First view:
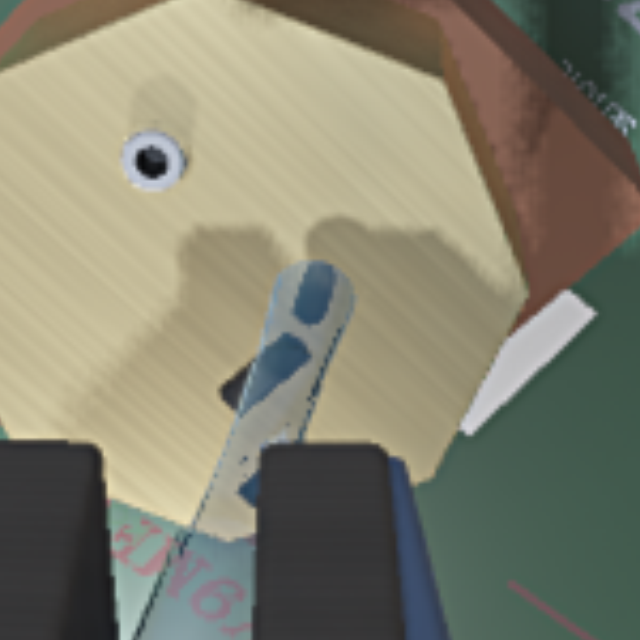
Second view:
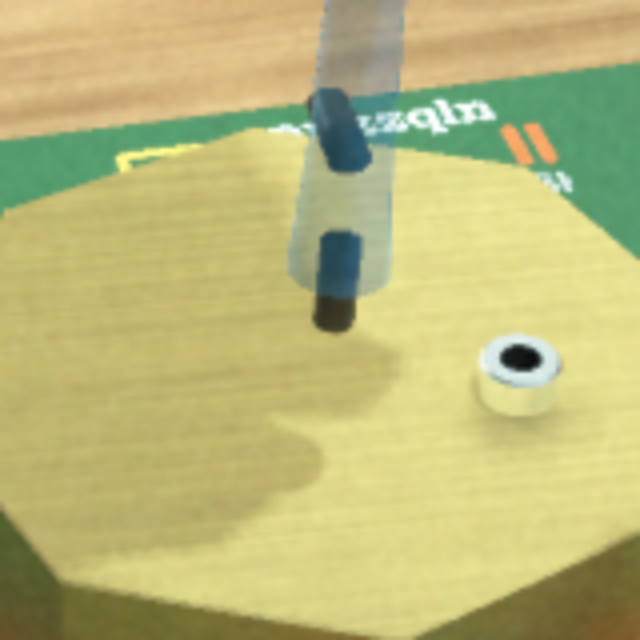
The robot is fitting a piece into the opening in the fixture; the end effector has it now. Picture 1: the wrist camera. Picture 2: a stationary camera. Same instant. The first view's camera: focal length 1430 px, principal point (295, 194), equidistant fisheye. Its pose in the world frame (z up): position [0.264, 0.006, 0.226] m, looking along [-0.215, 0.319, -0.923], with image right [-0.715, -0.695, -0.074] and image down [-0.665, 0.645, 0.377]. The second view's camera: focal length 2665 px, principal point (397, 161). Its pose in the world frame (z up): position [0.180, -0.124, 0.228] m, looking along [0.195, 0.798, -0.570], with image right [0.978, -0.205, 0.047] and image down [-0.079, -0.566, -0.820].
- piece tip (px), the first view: (321, 275)
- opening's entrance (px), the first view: (152, 162)
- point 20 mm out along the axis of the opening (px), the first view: (122, 226)
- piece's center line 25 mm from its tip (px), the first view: (284, 382)
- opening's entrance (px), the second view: (520, 358)
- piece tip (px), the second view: (333, 322)
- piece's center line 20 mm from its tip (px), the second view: (352, 132)
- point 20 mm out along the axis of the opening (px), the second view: (536, 193)
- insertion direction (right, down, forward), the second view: [-0.05, 0.82, 0.57]
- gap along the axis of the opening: 14.5 mm
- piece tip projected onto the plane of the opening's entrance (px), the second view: (328, 443)
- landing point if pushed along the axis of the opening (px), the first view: (328, 225)

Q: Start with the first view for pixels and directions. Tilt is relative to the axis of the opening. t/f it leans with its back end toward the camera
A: false

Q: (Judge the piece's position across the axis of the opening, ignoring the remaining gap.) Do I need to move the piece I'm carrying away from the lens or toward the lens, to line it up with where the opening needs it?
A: I need to move it toward the lens.

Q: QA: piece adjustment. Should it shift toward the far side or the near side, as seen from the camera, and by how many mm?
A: Near side, 1.5 mm

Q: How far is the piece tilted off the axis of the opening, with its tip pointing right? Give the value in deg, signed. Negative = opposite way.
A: +5

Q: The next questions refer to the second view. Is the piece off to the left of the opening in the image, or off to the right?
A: It's off to the left.

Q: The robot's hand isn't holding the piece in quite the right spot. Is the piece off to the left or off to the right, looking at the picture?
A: It's off to the left.
